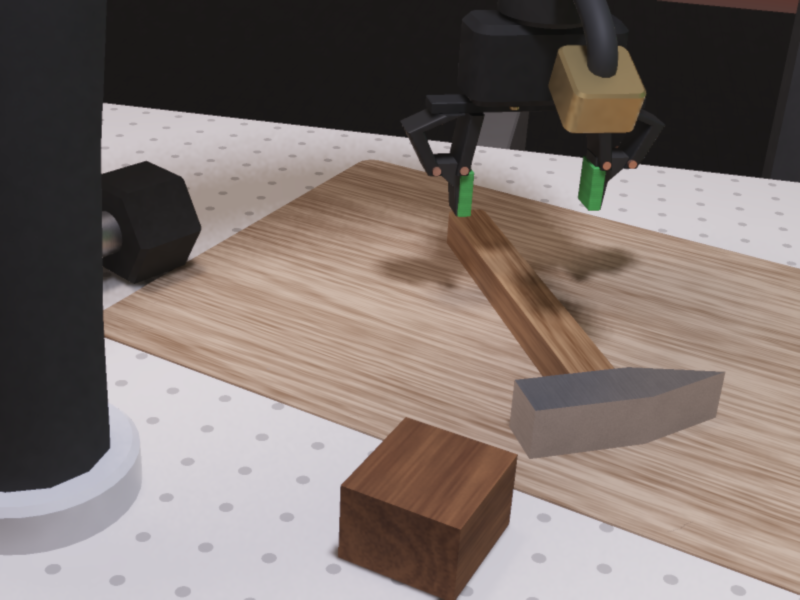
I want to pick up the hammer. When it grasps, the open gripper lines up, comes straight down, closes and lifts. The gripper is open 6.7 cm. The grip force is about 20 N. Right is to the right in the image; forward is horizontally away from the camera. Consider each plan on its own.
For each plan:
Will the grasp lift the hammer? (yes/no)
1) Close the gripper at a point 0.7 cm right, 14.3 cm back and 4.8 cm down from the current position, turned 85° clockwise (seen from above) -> yes
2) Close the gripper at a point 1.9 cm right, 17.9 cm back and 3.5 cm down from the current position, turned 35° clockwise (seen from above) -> no
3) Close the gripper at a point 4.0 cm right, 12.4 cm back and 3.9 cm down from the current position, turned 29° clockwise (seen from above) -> no
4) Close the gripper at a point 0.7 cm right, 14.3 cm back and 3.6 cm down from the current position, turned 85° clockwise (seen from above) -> yes
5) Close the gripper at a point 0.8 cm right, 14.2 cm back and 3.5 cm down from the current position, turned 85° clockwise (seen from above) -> yes
